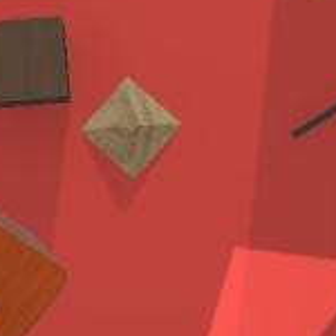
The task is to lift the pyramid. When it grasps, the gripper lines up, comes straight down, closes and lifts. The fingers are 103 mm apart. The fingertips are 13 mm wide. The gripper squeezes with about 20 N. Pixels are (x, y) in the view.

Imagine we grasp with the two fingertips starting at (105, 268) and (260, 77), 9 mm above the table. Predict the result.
The fingers miss it, and close on air.
